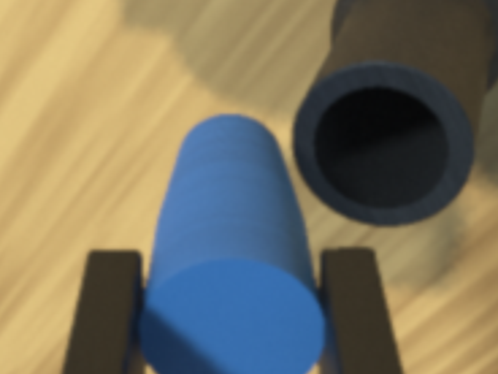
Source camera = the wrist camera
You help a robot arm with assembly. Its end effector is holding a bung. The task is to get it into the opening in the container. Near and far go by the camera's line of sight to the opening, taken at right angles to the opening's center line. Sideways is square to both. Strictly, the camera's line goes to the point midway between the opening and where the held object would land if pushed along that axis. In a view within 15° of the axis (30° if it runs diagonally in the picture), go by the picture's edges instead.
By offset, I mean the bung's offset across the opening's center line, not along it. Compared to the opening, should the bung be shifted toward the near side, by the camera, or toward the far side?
Toward the near side, 8.9 mm.

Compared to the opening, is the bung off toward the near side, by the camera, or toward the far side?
Toward the far side, 8.9 mm.

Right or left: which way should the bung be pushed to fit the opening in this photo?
It should be pushed to the right.

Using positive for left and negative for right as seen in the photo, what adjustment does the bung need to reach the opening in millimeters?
-17.3 mm

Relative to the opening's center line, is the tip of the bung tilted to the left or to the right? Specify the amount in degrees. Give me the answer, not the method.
16° left

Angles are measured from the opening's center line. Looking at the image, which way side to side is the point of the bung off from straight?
Left
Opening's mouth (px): (379, 149)
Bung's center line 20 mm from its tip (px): (231, 241)
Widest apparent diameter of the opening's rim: 137 px
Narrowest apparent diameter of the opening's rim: 121 px
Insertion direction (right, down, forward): [0.28, -0.51, 0.81]
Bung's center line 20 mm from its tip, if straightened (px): (182, 237)
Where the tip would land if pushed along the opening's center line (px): (239, 146)
